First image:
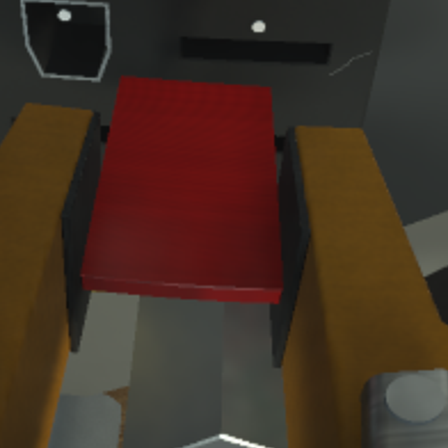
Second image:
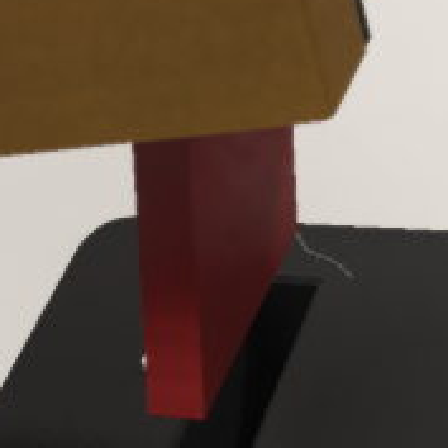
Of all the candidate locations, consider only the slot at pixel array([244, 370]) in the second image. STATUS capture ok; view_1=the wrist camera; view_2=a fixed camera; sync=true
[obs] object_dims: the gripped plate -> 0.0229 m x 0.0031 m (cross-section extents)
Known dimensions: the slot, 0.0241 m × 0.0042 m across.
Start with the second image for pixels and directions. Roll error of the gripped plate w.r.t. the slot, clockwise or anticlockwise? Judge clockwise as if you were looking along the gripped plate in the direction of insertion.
clockwise
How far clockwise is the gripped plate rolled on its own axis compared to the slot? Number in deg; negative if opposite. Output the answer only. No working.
1.5
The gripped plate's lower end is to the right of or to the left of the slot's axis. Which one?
left
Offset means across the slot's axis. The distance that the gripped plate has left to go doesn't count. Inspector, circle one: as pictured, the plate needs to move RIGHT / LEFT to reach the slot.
Right
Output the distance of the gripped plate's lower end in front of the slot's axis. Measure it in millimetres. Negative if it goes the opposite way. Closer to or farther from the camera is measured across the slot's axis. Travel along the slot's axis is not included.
9.5
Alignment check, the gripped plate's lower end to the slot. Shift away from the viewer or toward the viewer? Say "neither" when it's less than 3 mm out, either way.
away
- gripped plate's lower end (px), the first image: (195, 88)
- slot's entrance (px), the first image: (256, 52)
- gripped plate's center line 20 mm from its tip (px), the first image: (188, 184)
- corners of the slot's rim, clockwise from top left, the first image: (182, 38), (330, 44), (327, 65), (181, 58)
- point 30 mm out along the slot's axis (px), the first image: (261, 190)
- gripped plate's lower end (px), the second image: (227, 320)
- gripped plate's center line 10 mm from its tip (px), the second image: (218, 159)
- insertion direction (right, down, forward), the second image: [0.05, 0.95, 0.31]
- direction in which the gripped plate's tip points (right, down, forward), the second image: [0.05, 0.95, 0.31]
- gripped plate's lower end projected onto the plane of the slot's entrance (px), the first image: (197, 56)
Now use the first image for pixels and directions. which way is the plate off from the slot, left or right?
left
